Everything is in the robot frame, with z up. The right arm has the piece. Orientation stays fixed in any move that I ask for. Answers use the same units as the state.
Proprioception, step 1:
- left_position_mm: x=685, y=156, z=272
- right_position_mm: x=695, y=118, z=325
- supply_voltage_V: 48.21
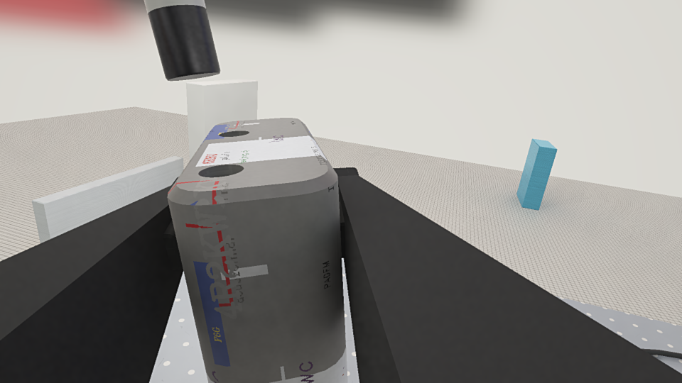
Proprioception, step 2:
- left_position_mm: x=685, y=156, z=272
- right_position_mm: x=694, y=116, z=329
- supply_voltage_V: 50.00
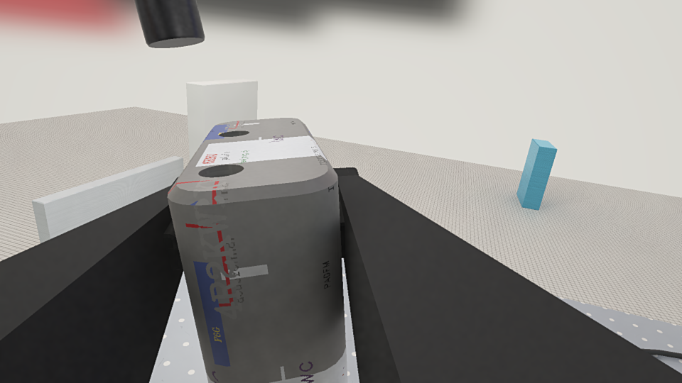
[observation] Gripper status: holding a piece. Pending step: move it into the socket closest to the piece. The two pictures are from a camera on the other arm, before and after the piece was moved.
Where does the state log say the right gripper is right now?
x=694, y=116, z=329
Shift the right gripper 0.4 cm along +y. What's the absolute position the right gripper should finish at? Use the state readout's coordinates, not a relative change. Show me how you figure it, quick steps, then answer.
Now at x=694, y=116, z=329
Move by x=0, y=4, z=0
x: 694 + 0 = 694
y: 116 + 4 = 120
z: 329 + 0 = 329
Answer: x=694, y=120, z=329
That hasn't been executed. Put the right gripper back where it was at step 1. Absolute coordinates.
x=695, y=118, z=325
